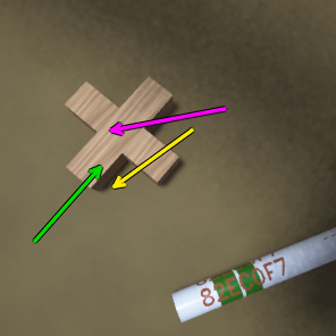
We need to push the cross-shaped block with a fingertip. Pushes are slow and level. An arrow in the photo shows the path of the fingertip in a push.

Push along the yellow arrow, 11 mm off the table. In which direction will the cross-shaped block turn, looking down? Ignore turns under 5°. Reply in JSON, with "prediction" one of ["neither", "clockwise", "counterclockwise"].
{"prediction": "clockwise"}
